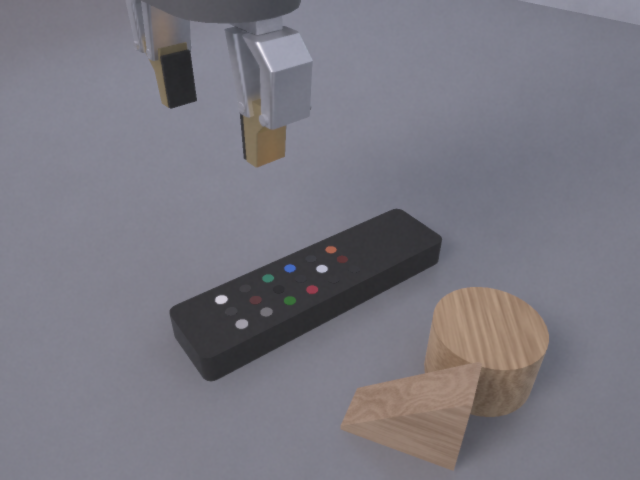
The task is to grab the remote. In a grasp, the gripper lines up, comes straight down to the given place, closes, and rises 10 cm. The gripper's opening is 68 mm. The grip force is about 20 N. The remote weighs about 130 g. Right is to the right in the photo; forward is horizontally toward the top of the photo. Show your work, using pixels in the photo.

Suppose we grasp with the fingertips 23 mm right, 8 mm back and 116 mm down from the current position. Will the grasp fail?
Open fingertips: (242, 278) and (309, 339)
Their height above the table: 5 mm
Way in: clear.
The fingers overlap it by 14 mm from their tips.
Width at the pads: 48 mm
Once gripped, the pads press on it about 5° from head-on.
Weight: about 130 g
Center of mass: (316, 282), 31 mm horizontally from the middle of where it's gripped
The pads can hold that.
Answer: No.
